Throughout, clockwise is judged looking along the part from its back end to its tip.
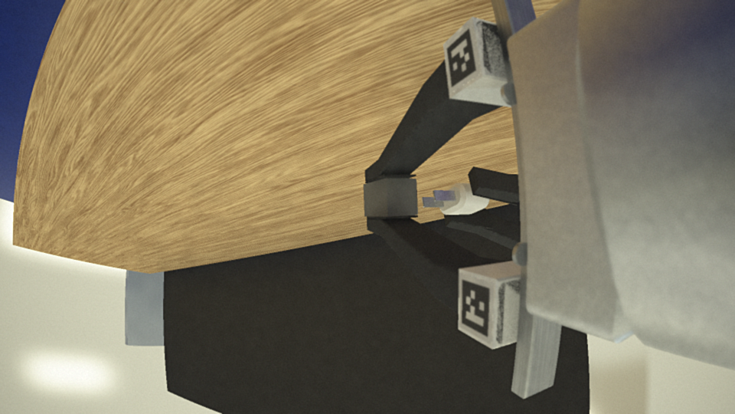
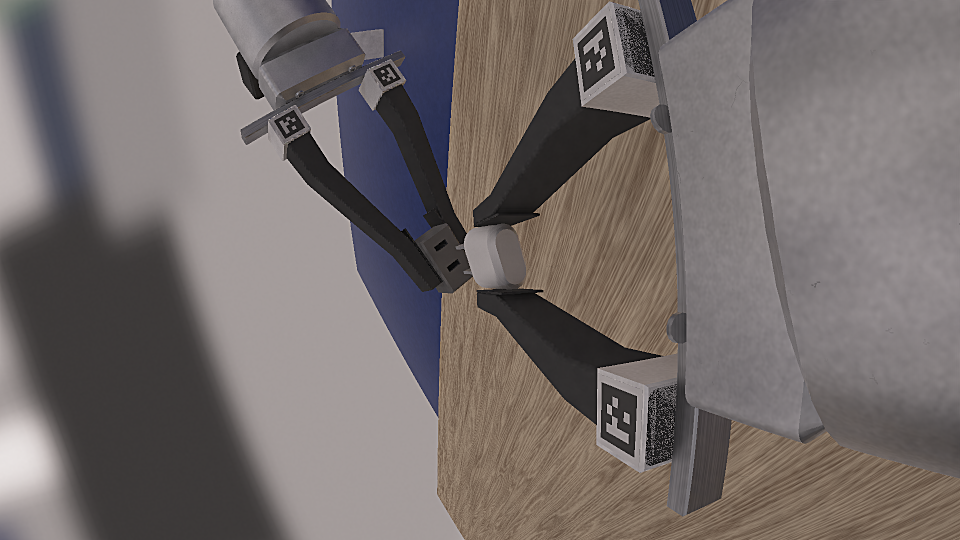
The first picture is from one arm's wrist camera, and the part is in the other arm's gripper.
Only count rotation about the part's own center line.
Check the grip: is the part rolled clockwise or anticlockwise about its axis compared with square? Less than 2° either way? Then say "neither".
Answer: Anticlockwise
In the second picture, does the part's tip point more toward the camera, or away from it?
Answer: Away
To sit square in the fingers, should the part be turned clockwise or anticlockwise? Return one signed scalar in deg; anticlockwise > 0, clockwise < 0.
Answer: -18
